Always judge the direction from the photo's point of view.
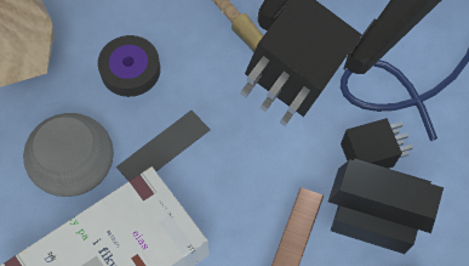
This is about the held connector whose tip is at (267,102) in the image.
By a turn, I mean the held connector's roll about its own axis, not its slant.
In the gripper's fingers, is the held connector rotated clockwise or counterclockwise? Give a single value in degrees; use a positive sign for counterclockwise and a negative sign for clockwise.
-14
